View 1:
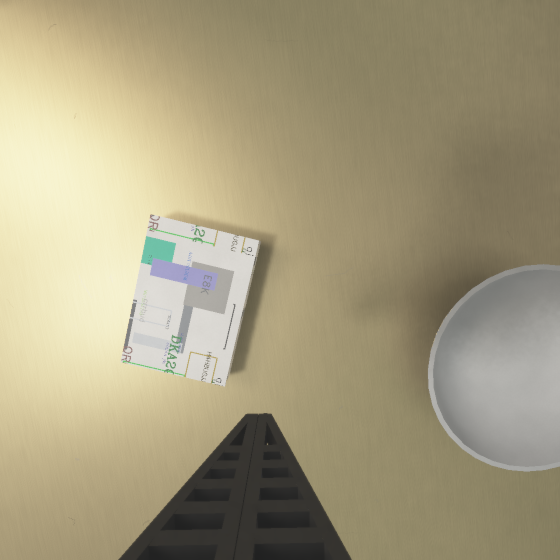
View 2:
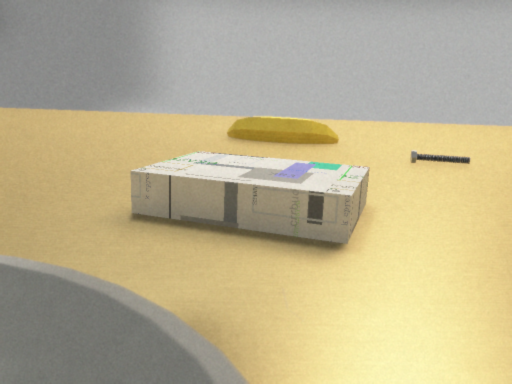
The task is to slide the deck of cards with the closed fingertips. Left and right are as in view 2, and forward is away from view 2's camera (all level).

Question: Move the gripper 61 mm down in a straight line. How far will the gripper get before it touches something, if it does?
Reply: All the way
